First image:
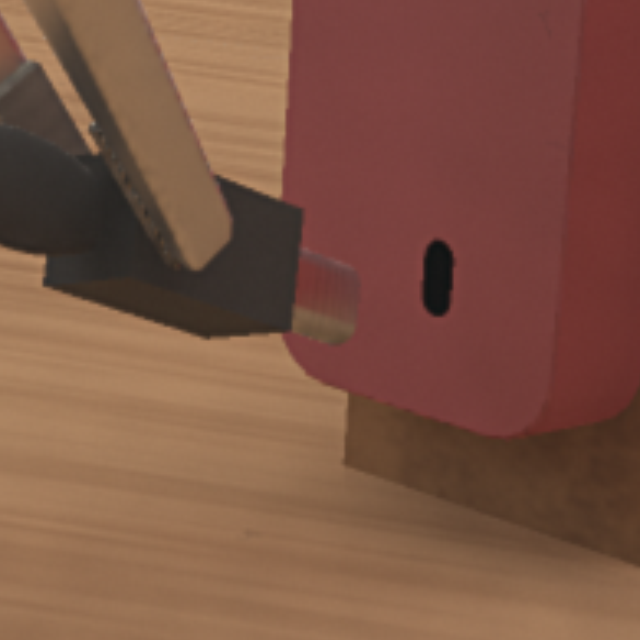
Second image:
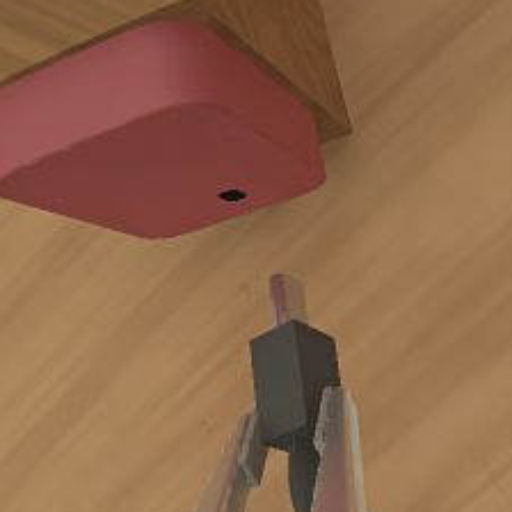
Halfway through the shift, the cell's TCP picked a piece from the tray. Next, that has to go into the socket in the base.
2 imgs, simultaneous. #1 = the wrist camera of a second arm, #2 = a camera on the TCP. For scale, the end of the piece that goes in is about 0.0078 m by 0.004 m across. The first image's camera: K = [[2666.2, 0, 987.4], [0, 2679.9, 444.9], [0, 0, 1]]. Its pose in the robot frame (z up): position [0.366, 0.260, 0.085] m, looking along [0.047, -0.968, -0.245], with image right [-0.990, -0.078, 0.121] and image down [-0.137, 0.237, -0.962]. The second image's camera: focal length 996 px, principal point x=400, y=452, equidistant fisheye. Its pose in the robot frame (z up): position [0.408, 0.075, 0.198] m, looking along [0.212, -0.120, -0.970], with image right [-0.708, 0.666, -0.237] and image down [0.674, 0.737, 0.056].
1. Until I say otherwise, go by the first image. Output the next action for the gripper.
Swing the piece's tail end 19.0° toward the bottom of the picture and 6.8° further from the camera, pivoting on its tip. Roll it 16.5° clockwise, as seen from its tail end. Shift the piece 1.5 mm toward the top of the picture and 6.3 mm further from the camera. Then guide it straight in.
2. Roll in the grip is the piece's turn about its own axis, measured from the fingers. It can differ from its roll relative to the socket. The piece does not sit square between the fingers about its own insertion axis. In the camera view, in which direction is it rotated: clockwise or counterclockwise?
Counterclockwise
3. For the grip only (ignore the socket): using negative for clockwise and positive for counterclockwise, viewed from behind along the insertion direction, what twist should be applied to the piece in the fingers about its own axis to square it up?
-16.5°
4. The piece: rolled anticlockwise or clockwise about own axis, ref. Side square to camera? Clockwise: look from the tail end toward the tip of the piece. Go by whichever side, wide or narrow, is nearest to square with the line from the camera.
Anticlockwise
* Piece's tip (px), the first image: x=342, y=306
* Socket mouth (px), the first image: x=437, y=278
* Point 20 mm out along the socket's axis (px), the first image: x=286, y=297
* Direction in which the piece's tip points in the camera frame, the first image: [0.47, 0.20, 0.86]
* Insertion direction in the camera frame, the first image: [0.55, -0.14, 0.82]
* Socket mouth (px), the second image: x=232, y=195
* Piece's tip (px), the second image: x=285, y=281
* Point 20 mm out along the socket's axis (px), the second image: x=255, y=297
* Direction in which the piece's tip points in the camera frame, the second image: [-0.15, -0.93, 0.34]
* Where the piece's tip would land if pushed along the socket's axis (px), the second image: x=263, y=184
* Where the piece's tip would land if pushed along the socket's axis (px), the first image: x=484, y=287
